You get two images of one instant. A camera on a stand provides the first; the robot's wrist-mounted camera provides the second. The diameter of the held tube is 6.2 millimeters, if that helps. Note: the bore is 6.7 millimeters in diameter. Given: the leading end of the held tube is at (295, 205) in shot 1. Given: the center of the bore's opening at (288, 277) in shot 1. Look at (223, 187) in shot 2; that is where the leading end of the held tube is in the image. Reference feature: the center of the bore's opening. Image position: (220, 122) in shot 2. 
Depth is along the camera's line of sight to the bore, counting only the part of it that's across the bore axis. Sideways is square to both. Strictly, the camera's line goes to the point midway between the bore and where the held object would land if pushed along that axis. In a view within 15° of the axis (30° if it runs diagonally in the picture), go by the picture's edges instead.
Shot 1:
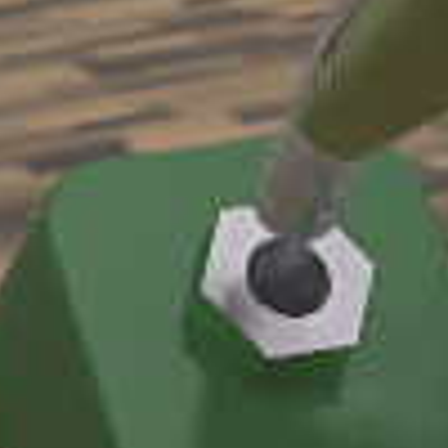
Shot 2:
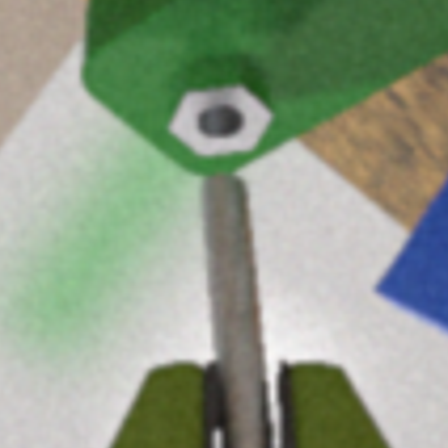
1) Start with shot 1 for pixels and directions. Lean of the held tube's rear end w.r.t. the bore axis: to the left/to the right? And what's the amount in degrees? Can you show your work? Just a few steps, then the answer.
Tip at (295, 205)
10 mm back along its center line: (323, 139)
If it were straight, that would be at (337, 141)
The difference has a component of 12.4 px to the left
At about 14.46 px/mm, that's 12.4 / 14.46 = 0.9 mm
Its rear end leans asin(0.9 / 10) = 5° that way, so its tip points to the right
Final answer: left, 5°
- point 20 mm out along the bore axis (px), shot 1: (372, 154)
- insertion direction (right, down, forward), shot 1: [-0.43, 0.33, 0.84]
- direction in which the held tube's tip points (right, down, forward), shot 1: [-0.34, 0.34, 0.87]
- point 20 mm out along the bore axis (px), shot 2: (227, 239)
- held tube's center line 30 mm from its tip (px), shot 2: (243, 398)
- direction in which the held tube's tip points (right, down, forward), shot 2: [-0.06, -0.75, 0.66]
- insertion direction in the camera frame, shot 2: [-0.02, -0.68, 0.73]
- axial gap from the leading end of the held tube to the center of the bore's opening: 9.5 mm
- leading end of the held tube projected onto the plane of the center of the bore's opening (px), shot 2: (220, 135)
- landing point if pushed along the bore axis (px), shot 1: (257, 262)

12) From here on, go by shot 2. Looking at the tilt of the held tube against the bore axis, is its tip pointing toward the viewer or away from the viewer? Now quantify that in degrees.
toward, 5°

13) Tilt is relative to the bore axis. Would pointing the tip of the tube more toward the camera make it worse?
Yes
